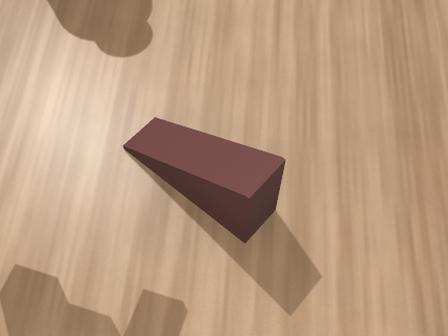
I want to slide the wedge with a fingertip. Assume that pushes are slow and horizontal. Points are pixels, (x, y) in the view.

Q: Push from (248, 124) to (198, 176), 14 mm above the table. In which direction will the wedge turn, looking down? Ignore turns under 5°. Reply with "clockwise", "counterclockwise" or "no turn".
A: counterclockwise
